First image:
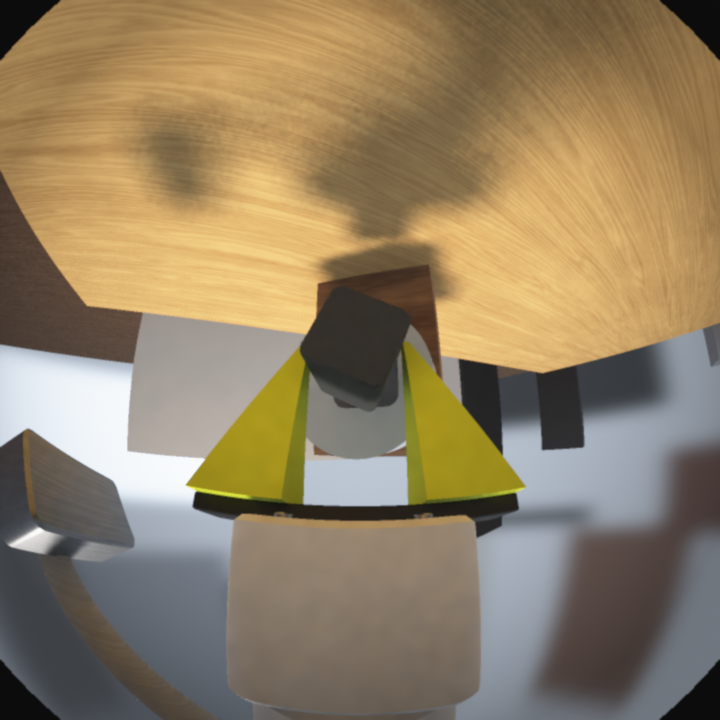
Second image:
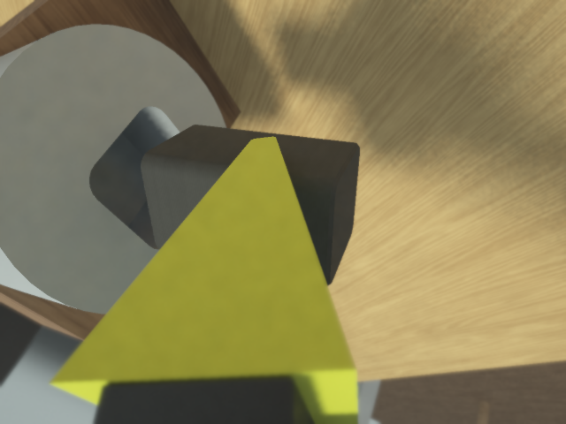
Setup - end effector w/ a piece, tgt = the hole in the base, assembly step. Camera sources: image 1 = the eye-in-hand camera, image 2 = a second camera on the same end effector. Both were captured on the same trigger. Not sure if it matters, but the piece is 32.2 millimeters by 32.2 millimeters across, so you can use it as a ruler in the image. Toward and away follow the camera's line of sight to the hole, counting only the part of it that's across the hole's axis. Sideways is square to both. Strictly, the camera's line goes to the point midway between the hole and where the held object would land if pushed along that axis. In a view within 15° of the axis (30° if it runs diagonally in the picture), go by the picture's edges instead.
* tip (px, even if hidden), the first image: (357, 374)
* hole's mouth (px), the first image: (364, 373)
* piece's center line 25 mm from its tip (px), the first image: (357, 359)
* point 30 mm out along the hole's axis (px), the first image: (345, 361)
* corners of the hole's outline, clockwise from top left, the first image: (333, 344), (396, 337), (399, 405), (333, 408)
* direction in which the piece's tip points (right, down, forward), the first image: [0.00, 0.32, 0.95]
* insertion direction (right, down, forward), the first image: [0.32, 0.23, 0.92]
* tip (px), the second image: (177, 185)
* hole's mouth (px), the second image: (157, 179)
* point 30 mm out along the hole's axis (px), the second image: (222, 177)
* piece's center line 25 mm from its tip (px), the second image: (249, 197)
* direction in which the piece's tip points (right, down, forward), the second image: [-0.94, -0.16, 0.30]
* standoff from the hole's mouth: 12.1 mm
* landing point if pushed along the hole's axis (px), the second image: (153, 185)
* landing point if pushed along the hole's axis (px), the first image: (364, 378)

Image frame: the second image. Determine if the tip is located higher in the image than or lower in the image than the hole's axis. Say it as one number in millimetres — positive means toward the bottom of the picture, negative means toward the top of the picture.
2.0

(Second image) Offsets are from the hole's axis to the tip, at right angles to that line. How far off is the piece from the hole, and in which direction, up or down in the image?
2.0 mm down

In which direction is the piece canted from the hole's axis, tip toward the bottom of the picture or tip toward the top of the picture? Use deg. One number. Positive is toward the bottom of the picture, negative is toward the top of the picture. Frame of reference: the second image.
-9

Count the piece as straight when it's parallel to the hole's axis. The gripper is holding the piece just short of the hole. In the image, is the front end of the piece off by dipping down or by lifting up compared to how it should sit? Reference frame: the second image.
up

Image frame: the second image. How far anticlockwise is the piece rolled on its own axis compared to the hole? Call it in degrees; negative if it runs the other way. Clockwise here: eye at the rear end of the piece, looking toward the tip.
-25

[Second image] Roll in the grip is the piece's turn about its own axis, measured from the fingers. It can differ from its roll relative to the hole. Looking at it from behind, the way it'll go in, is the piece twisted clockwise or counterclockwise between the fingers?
clockwise

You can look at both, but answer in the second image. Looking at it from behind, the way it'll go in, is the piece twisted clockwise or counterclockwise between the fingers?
clockwise

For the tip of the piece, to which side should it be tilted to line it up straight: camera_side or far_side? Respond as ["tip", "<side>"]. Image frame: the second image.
["tip", "far_side"]

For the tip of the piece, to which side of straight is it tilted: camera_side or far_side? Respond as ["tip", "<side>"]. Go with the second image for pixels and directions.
["tip", "camera_side"]

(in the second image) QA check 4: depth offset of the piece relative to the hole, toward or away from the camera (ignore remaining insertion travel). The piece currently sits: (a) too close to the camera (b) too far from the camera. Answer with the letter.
a

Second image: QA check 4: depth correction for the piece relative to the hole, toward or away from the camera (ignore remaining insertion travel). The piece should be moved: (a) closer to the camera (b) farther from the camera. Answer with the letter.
b
